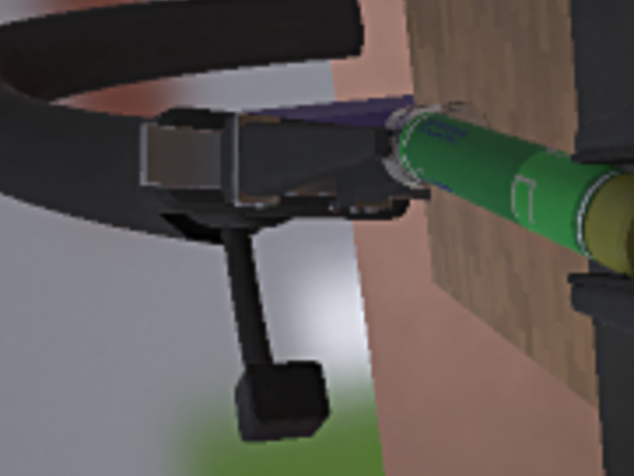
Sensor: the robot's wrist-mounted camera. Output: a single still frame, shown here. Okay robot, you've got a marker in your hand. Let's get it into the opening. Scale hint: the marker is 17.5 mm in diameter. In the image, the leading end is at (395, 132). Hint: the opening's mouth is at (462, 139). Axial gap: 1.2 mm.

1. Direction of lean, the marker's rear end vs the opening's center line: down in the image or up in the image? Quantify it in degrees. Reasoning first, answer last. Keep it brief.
Leading end at (395, 132)
50 mm back along its center line: (487, 168)
If it were straight, that would be at (495, 112)
The difference has a component of 53.7 px down in the image
At about 4.44 px/mm, that's 53.7 / 4.44 = 12.1 mm
Its rear end leans asin(12.1 / 50) = 14° that way, so its leading end points up in the image
So: down, 14 degrees
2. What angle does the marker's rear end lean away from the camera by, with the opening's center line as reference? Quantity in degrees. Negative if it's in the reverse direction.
-5
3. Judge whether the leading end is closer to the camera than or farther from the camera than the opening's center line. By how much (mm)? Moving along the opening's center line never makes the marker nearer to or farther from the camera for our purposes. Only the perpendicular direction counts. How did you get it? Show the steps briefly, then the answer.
Leading end at (395, 132), opening at (462, 139)
Gap along the axis ≈ 1.2 mm
Pushed straight in, it lands at (393, 133)
Its miss has a component of 66.5 px closer to the camera
Scale that way ≈ 3.02 px/mm
Offset = 66.5 / 3.02 = 22.0 mm
So: closer, 22.0 mm
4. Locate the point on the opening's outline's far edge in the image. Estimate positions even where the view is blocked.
(488, 134)
